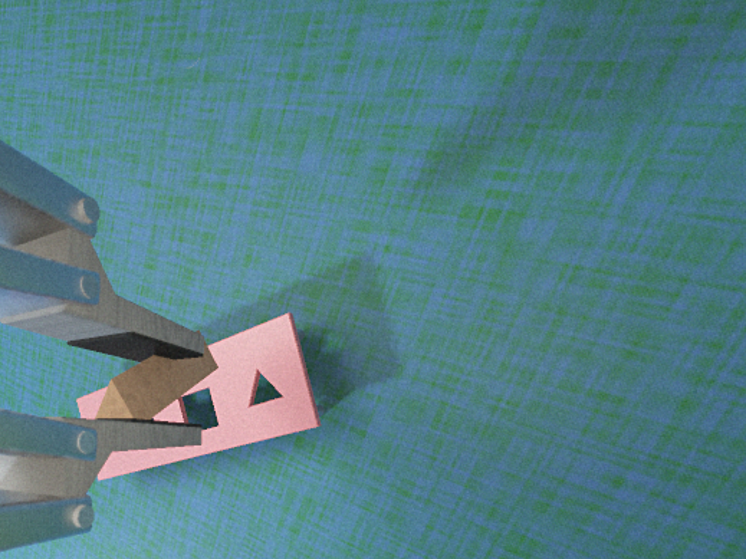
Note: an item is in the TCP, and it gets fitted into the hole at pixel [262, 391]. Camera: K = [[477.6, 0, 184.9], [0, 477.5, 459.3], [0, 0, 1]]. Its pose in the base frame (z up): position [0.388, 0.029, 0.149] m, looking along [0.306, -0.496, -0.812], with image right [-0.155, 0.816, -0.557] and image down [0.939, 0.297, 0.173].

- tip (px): (199, 353)
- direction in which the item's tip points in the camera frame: [0.46, -0.45, 0.76]
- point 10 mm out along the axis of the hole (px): (251, 392)
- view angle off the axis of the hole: 25°
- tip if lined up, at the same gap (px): (224, 396)
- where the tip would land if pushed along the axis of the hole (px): (240, 354)

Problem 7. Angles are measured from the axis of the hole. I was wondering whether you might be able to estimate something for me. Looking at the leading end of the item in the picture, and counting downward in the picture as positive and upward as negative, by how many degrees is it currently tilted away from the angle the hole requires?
-17°

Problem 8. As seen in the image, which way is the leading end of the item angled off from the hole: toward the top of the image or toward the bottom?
top

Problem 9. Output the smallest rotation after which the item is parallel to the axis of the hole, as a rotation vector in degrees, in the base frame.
[8, -15, 0]

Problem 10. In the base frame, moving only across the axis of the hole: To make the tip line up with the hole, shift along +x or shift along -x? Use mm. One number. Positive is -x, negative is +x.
-11.6

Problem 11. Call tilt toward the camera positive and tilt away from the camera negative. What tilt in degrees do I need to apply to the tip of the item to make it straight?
+4°

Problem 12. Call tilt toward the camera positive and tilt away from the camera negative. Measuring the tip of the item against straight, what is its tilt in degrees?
-4°

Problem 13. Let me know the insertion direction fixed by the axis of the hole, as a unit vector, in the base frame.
[0.00, 0.00, -1.00]

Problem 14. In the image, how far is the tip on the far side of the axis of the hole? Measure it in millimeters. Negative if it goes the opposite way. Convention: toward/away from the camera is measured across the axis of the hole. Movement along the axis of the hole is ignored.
9.1

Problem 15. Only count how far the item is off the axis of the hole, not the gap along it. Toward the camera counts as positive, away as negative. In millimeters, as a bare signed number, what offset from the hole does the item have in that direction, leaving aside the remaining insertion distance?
-9.1

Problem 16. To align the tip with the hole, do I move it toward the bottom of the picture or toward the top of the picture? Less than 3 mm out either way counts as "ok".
down

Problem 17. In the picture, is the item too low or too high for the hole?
It's too high in the picture.

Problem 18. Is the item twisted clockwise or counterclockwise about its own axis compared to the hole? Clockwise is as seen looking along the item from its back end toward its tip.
clockwise

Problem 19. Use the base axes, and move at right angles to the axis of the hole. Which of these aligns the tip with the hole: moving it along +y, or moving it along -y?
+y

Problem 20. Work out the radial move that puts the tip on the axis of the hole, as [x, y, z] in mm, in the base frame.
[11.6, 12.4, 0.0]
